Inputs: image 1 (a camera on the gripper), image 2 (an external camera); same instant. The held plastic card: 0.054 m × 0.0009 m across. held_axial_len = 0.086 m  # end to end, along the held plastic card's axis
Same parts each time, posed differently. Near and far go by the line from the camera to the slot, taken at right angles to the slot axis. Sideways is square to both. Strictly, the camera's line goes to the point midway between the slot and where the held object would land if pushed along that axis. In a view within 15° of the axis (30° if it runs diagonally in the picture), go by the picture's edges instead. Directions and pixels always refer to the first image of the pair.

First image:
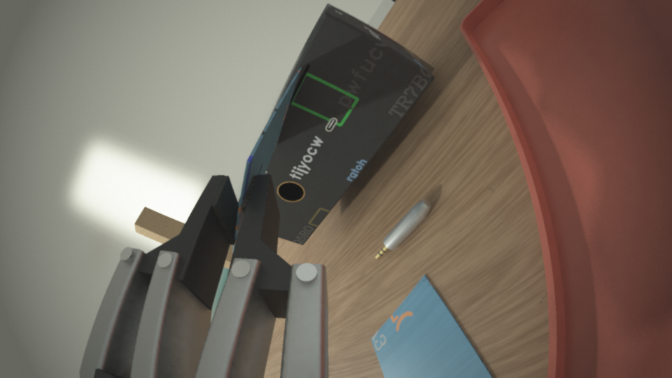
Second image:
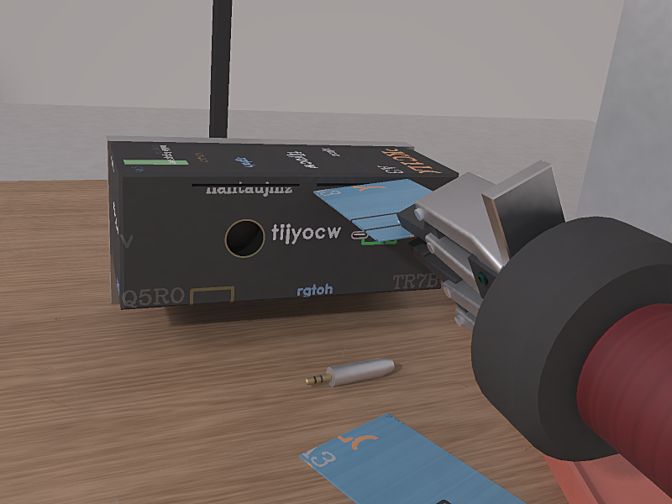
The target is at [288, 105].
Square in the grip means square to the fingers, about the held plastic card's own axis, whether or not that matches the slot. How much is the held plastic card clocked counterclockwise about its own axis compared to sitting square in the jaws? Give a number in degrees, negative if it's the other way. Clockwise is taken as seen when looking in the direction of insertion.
-22
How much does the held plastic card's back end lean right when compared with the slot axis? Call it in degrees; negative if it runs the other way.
-3
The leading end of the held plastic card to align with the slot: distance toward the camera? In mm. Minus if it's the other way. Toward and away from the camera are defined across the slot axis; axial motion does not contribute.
2
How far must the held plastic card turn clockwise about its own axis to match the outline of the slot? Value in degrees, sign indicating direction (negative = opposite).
7
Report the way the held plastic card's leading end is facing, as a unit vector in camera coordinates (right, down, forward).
[0.05, -0.67, 0.74]

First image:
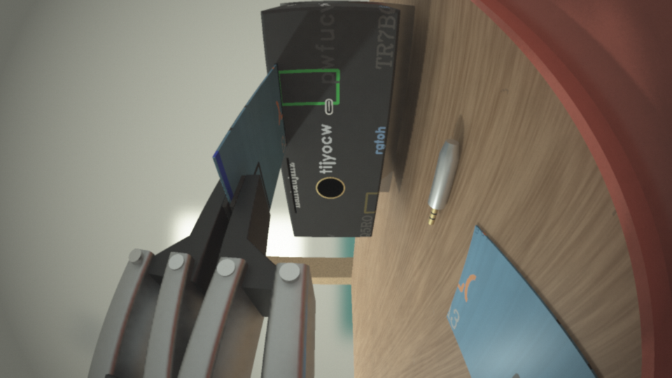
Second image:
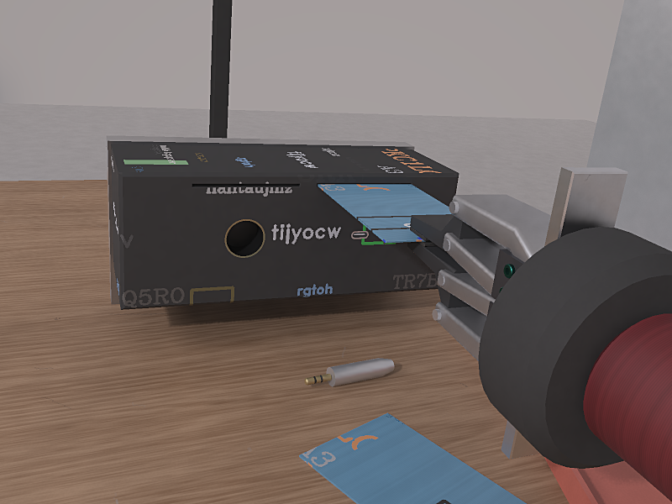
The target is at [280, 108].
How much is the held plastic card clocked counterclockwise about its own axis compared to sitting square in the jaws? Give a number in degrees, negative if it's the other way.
0
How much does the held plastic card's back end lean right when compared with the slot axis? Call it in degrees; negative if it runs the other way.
0
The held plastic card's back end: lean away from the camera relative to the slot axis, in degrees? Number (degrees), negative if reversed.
0
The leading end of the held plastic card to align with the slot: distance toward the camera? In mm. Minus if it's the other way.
0
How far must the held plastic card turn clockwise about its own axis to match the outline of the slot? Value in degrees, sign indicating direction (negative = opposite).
0
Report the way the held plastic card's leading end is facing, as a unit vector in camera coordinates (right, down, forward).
[0.00, -0.68, 0.73]

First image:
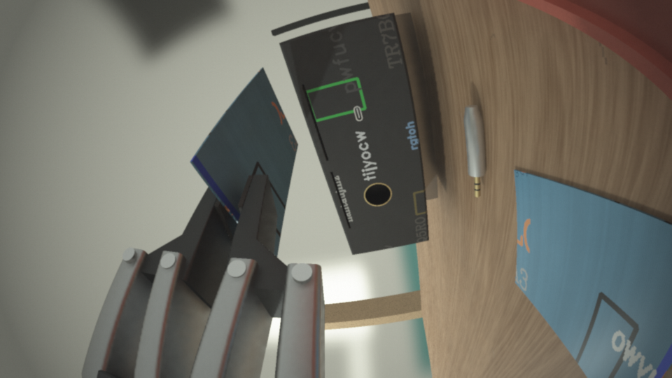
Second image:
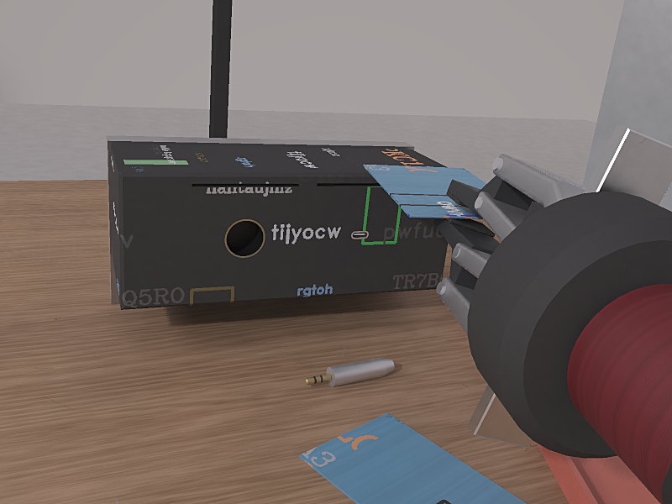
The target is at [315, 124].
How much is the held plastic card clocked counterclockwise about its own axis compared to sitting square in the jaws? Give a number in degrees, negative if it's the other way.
17
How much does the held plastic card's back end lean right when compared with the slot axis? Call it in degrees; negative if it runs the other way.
7
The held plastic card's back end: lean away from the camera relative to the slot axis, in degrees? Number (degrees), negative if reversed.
7
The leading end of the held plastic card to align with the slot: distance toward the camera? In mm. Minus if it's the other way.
-3
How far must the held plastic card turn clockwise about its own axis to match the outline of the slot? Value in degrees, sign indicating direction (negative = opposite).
1
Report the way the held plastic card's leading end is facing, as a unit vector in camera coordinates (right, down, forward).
[0.00, -0.68, 0.73]

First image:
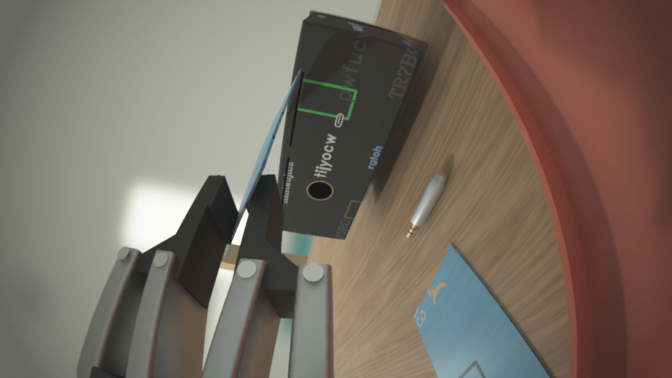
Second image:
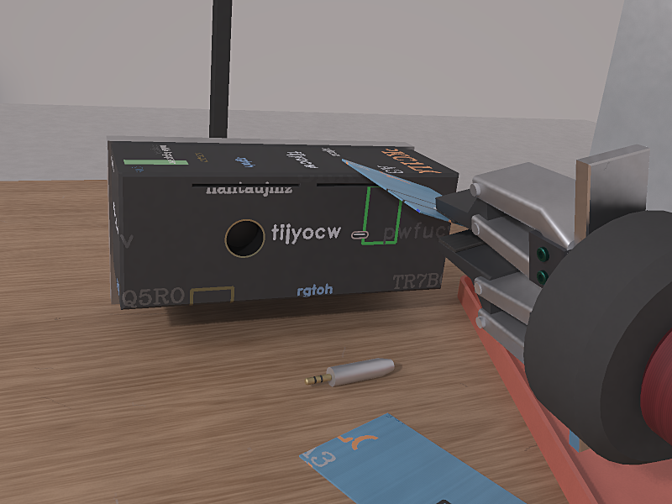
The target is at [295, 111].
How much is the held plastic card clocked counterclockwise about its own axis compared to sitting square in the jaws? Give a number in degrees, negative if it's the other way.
-30
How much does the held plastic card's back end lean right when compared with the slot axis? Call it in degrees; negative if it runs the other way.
0
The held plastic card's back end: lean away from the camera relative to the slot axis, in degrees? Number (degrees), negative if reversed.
0
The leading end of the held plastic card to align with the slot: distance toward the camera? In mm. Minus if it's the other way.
-5
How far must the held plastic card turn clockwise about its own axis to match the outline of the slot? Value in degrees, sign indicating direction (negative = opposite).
-17
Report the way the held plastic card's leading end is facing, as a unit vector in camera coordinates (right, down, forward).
[0.00, -0.68, 0.73]

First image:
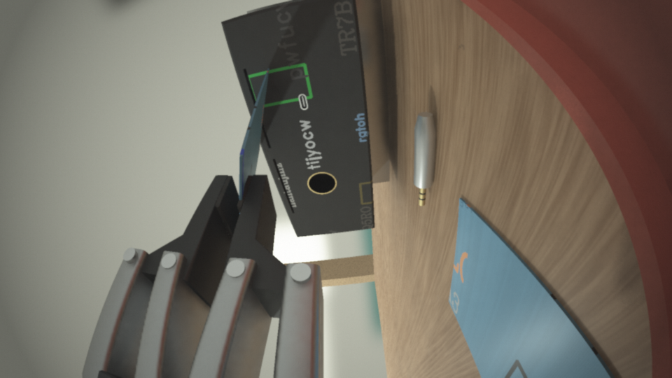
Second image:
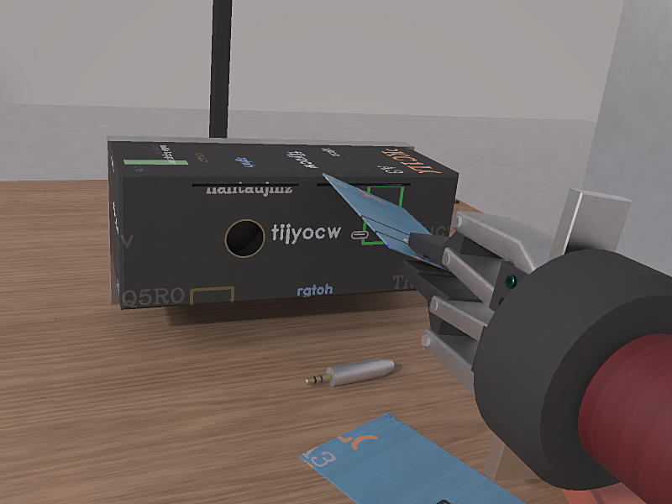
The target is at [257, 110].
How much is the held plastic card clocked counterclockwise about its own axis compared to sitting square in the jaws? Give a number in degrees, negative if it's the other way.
-14
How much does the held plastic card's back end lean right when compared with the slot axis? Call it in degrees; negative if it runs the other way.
4
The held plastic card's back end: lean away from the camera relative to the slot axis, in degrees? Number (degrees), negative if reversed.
-3
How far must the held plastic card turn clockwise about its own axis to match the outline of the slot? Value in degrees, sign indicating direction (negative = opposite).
-22
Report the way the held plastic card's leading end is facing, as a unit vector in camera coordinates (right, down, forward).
[-0.14, -0.66, 0.74]
